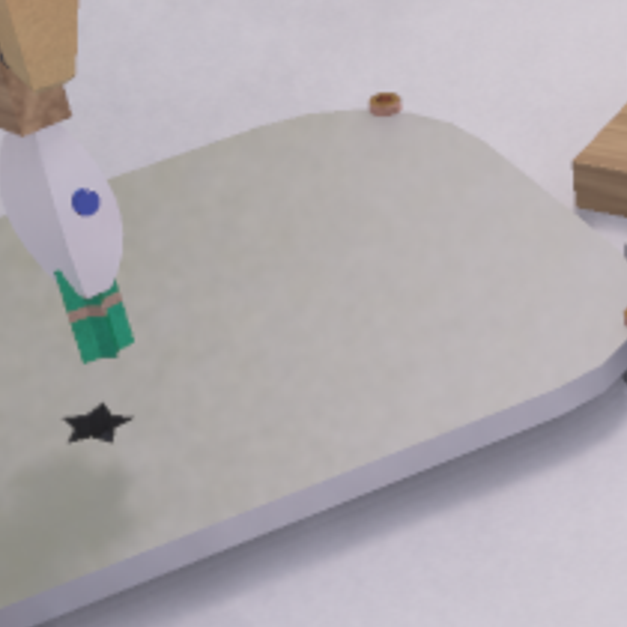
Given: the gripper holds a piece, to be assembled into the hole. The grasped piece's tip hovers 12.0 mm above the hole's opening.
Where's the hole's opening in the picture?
[95, 424]
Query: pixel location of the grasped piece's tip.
[105, 352]
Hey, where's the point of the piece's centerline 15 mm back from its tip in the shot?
[63, 215]
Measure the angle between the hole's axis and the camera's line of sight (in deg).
56.0
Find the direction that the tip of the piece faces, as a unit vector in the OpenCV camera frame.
[0.25, 0.91, 0.32]
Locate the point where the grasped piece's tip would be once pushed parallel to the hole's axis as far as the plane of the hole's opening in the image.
[121, 448]
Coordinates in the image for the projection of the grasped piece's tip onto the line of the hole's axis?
[80, 328]
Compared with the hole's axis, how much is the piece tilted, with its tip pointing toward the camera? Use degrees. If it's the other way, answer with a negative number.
14.2
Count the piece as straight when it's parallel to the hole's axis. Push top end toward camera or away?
toward
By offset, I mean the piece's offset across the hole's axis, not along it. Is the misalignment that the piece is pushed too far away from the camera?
No
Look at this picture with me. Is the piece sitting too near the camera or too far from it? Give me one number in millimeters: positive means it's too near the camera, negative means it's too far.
+5.1 mm
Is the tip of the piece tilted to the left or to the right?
The tip is tilted to the right.
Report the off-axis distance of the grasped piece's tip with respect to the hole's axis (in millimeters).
5.5
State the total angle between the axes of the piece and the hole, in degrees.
16.1
